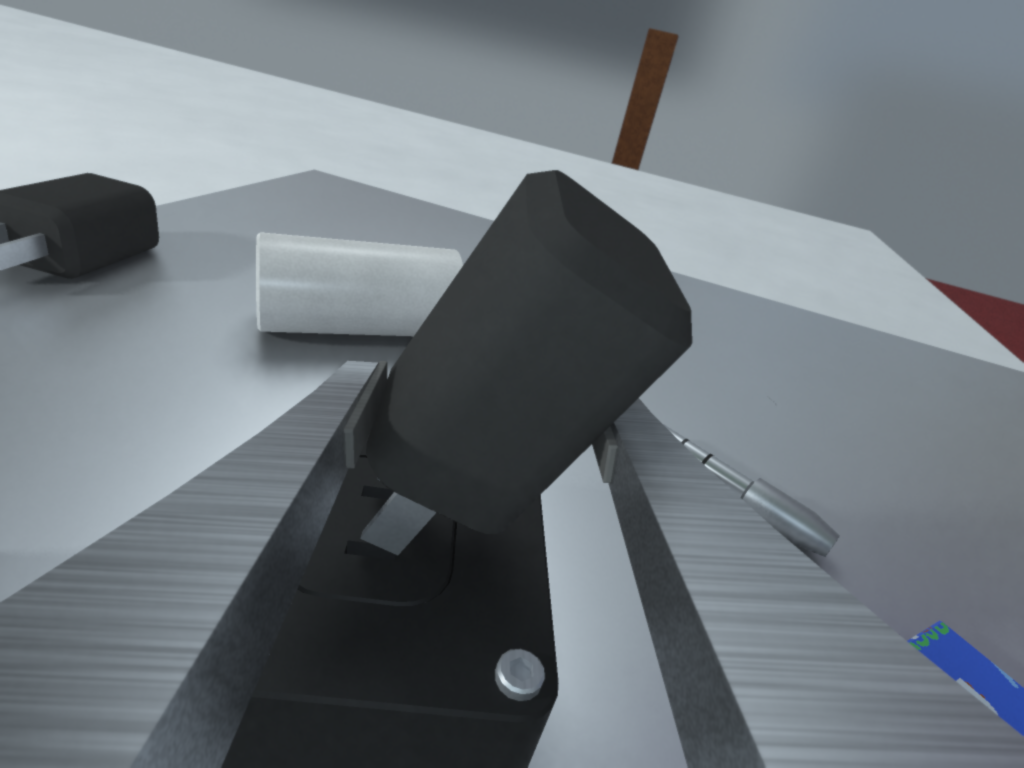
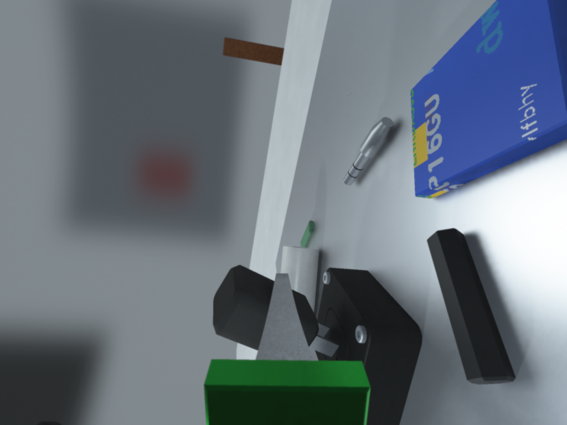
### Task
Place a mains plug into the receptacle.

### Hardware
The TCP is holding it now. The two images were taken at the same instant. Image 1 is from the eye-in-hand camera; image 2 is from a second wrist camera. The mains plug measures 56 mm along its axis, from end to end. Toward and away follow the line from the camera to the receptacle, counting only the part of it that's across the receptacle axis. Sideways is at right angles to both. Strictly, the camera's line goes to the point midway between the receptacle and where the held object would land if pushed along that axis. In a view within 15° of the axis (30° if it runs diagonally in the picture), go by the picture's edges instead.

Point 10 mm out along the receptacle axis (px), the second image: [312, 343]
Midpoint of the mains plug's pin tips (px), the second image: [330, 341]
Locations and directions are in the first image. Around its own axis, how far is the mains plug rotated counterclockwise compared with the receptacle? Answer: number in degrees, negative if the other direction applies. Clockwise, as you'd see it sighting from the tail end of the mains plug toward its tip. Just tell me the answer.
0
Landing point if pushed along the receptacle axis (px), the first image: [385, 520]
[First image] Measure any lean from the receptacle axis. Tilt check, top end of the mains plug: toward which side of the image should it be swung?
Left
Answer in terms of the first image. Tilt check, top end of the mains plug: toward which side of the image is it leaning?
Right
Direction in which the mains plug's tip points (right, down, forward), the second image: [0.83, 0.46, 0.30]
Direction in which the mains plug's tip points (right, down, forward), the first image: [-0.57, 0.67, 0.47]
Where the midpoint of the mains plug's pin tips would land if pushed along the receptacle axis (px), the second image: [334, 341]
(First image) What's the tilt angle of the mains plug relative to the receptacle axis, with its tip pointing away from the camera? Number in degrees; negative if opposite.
5
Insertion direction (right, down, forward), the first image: [-0.20, 0.84, 0.51]
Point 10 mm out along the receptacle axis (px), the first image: [383, 472]
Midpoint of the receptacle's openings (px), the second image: [333, 343]
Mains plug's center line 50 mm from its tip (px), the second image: [235, 300]
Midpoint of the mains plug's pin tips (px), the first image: [386, 513]
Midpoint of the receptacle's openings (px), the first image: [378, 520]
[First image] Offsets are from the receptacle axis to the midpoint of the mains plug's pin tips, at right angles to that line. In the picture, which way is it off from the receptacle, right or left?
right
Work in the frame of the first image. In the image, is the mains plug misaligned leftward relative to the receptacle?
No
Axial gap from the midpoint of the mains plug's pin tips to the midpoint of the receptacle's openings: 2 mm
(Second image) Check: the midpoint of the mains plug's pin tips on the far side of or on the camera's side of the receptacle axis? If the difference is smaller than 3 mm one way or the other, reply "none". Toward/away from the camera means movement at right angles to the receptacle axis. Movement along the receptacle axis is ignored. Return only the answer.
none
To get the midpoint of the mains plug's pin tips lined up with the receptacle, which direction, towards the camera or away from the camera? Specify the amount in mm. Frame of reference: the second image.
Away, 1 mm
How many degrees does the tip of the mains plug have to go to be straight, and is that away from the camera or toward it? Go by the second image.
17°, toward the camera
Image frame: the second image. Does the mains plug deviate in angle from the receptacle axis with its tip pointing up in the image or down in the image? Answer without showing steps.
Down
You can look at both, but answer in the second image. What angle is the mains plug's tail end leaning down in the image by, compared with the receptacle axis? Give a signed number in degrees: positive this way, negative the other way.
-17
